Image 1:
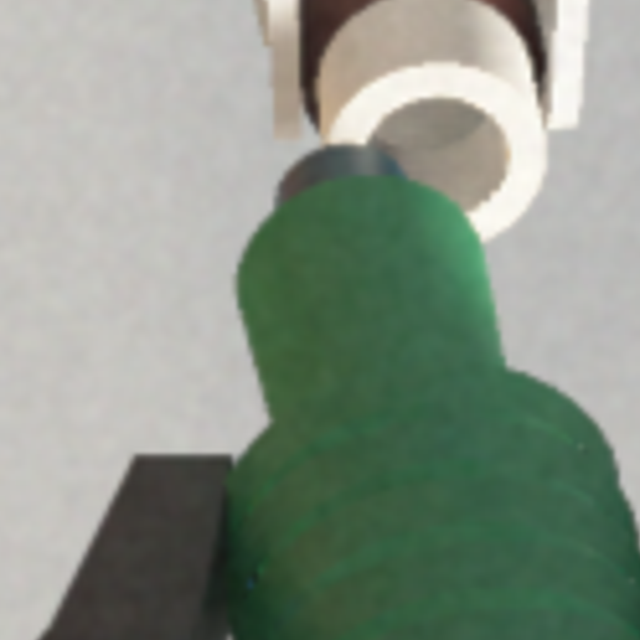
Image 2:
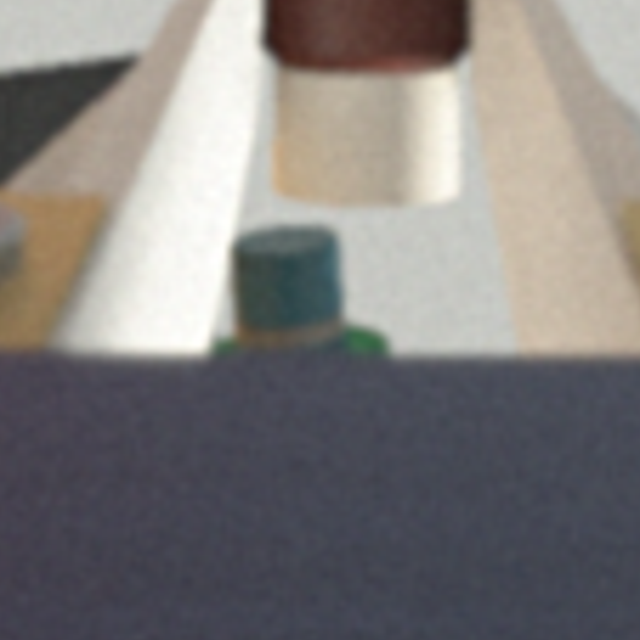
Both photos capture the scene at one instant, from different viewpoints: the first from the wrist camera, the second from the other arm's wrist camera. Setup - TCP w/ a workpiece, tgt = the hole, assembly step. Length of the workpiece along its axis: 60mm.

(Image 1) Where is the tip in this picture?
(341, 197)
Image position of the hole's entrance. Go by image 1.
(434, 160)
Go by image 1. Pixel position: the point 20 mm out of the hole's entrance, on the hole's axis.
(456, 317)
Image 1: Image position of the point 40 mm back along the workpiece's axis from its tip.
(429, 569)
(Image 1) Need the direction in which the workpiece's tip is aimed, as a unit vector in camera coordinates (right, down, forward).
[-0.10, -0.61, 0.79]
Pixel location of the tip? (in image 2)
(283, 238)
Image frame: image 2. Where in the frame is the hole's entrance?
(364, 188)
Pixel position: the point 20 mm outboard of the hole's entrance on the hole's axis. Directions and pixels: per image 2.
(361, 419)
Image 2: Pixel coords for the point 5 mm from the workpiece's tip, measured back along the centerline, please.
(287, 294)
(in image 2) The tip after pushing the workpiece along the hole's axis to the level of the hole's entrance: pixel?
(284, 188)
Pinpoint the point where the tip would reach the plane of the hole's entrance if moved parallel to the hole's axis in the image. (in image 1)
(338, 165)
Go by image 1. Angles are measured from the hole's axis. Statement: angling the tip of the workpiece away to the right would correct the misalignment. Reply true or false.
true
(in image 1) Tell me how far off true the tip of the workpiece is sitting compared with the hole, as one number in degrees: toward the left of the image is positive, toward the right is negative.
5°
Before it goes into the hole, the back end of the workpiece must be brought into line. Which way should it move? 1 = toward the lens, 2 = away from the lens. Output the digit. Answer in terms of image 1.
1
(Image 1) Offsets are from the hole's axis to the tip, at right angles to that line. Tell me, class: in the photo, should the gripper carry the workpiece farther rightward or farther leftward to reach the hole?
It should carry it farther rightward.
